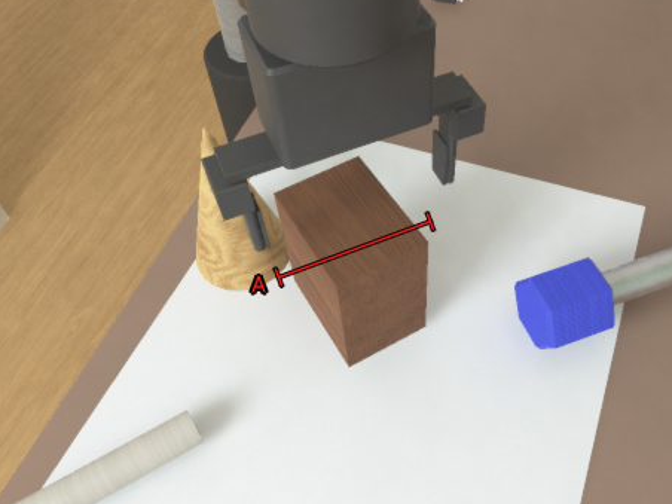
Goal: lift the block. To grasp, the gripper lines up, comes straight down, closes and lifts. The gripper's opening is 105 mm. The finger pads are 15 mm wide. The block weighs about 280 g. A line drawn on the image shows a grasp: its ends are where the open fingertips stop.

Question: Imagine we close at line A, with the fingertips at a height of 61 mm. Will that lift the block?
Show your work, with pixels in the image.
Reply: Open fingertips: [278, 277] and [430, 221]
Way in: clear.
The fingers overlap it by 33 mm from their tips.
Width at the pads: 61 mm
Once gripped, the pads press on it about 5° from head-on.
Weight: about 280 g
Center of mass: [353, 263], 2 mm horizontally from the middle of where it's gripped
The pads can hold that.
Answer: Yes.
